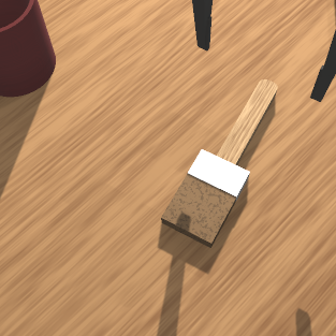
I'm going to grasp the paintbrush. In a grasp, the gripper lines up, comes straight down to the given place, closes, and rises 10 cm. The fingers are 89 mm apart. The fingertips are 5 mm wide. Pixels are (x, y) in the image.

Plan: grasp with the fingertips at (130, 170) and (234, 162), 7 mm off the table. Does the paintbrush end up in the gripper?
No.
